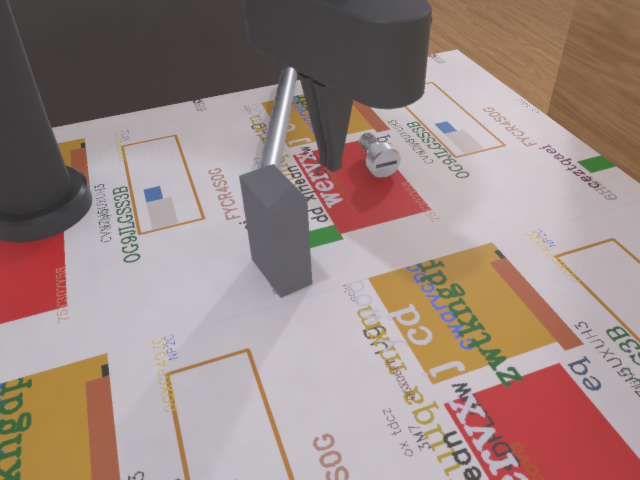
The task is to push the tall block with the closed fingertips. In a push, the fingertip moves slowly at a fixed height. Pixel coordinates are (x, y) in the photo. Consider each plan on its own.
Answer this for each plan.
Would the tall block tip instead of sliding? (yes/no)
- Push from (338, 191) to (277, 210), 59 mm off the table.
yes
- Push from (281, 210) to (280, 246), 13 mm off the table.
no
